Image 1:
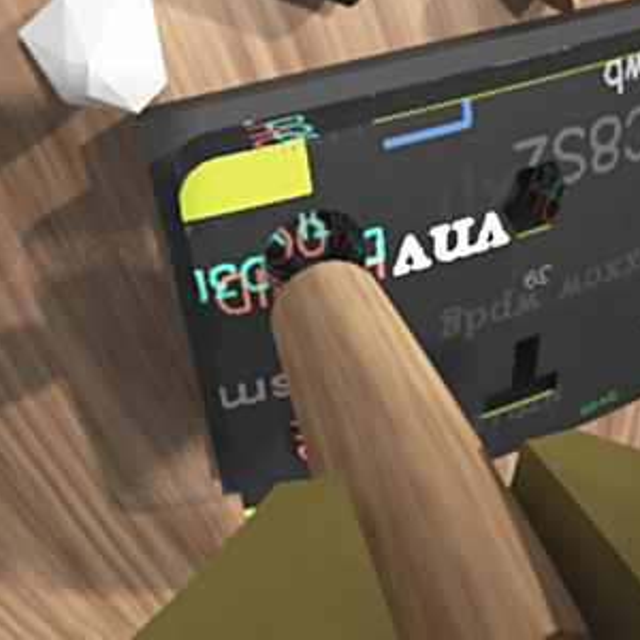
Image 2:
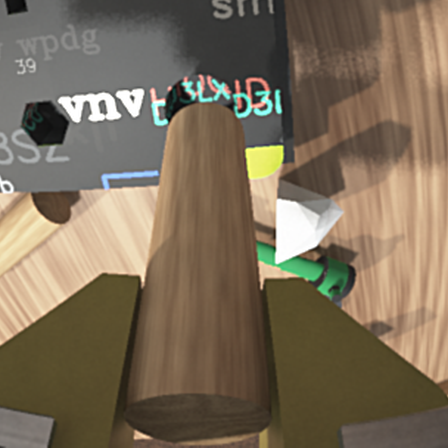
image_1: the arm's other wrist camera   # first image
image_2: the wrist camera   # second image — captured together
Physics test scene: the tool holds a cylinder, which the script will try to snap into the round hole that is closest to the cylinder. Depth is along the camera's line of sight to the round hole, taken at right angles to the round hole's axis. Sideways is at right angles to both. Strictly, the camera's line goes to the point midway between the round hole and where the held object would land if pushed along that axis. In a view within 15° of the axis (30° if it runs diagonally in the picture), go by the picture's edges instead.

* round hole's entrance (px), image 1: (316, 260)
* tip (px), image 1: (327, 314)
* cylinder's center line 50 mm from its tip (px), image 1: (424, 536)
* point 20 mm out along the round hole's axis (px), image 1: (345, 318)
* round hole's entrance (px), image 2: (200, 109)
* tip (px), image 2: (205, 136)
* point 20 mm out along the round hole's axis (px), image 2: (195, 141)
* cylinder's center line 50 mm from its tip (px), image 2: (201, 303)
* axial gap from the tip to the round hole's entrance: 17.8 mm
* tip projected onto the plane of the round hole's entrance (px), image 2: (208, 108)
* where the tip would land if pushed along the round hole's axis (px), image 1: (304, 263)
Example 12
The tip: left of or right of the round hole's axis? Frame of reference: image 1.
left
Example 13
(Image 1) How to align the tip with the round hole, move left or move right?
right
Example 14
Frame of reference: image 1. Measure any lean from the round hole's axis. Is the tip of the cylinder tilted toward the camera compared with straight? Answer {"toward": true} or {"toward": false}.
{"toward": false}
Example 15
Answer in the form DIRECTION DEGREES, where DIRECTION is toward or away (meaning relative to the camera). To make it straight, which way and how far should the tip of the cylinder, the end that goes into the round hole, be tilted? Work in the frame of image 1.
toward 6
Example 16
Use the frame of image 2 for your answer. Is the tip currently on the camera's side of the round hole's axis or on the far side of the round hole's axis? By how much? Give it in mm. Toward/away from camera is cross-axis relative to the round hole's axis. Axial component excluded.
camera's side, 0.6 mm
